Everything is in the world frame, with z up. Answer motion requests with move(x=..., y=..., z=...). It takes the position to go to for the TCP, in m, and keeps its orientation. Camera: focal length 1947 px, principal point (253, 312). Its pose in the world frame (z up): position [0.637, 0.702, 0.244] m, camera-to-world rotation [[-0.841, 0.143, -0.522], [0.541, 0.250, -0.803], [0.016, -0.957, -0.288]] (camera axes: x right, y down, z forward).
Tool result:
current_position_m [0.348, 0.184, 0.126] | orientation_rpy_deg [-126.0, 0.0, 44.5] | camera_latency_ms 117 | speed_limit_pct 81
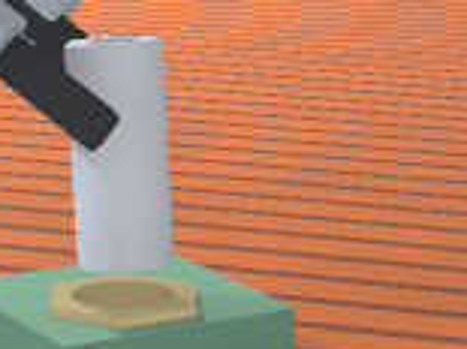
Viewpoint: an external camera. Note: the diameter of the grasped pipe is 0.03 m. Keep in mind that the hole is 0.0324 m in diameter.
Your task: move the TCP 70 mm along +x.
move(x=0.418, y=0.184, z=0.126)
